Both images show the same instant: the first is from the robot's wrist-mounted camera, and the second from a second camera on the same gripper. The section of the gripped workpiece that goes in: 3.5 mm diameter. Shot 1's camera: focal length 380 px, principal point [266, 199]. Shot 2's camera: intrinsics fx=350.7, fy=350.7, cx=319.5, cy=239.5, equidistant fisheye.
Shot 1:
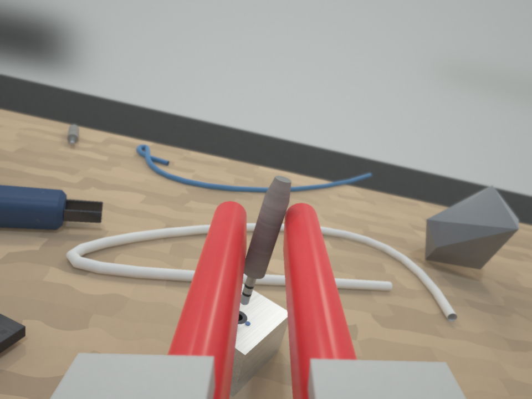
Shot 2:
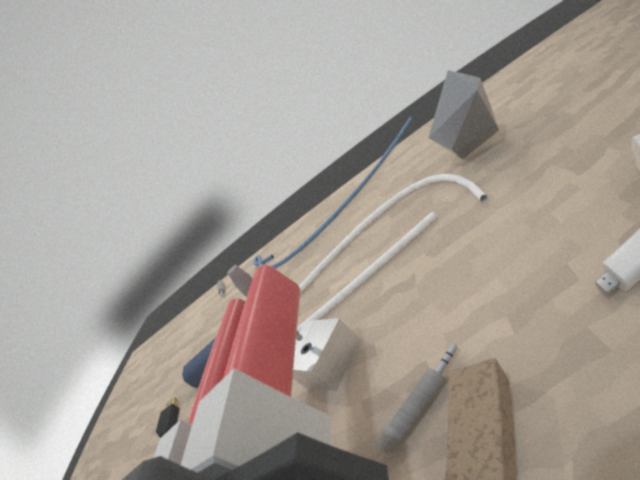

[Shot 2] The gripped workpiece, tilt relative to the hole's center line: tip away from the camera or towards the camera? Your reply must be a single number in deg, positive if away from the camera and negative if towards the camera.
+1.2
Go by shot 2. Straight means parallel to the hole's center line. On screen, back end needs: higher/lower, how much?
Lower, 2.1°
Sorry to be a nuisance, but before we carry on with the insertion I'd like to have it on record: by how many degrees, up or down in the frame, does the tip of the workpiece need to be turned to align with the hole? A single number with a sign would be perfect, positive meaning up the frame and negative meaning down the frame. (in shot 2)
+2.1°
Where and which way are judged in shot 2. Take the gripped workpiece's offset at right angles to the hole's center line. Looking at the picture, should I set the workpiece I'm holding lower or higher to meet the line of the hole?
lower
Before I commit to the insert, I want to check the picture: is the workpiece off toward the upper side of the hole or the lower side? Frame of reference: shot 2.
It's off toward the upper side in the picture.
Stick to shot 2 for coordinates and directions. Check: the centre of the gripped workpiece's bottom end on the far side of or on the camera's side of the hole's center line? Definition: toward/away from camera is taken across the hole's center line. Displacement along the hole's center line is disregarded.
Far side
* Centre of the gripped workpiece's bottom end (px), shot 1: [243, 302]
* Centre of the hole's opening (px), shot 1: [237, 317]
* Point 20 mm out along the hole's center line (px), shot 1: [249, 272]
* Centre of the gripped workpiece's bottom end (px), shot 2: [300, 339]
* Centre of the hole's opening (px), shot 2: [306, 348]
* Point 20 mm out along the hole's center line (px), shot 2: [279, 325]
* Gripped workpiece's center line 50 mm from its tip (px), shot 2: [232, 270]
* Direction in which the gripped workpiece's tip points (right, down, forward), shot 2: [0.59, 0.72, 0.35]
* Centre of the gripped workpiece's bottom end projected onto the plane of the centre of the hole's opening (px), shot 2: [308, 345]
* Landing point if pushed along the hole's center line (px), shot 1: [240, 314]
